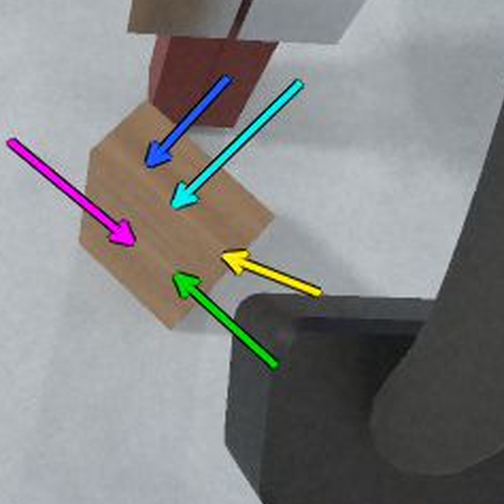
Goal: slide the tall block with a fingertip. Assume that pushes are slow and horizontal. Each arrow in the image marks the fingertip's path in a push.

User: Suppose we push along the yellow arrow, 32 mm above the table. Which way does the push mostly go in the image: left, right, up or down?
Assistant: left

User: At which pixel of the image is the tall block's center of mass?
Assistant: (159, 231)

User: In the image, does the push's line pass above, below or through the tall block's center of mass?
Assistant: Through it

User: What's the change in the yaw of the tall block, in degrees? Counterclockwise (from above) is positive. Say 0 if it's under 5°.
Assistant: 0
